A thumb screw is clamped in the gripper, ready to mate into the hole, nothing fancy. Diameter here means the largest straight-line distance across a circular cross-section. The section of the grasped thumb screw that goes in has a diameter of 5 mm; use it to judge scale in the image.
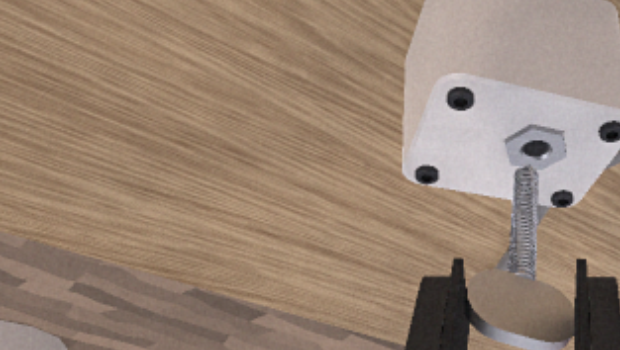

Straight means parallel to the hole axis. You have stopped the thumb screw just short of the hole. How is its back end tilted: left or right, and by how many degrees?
Left, 4°

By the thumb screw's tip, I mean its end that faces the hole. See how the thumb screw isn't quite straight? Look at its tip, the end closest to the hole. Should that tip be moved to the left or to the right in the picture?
Left

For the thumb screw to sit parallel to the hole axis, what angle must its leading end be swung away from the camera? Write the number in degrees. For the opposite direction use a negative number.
-18

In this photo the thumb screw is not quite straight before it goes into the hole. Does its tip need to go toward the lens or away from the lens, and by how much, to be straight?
Toward the lens, 18°

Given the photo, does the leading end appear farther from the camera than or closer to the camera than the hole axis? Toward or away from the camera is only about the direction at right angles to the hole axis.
Closer

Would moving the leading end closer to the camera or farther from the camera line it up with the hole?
Farther
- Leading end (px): (526,174)
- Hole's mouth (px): (536,150)
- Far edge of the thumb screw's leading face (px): (526,183)
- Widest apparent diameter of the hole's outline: 27 px
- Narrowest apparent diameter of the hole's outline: 17 px
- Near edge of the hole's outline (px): (535,142)
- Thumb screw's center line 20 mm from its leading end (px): (523,237)
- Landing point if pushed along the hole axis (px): (523,136)
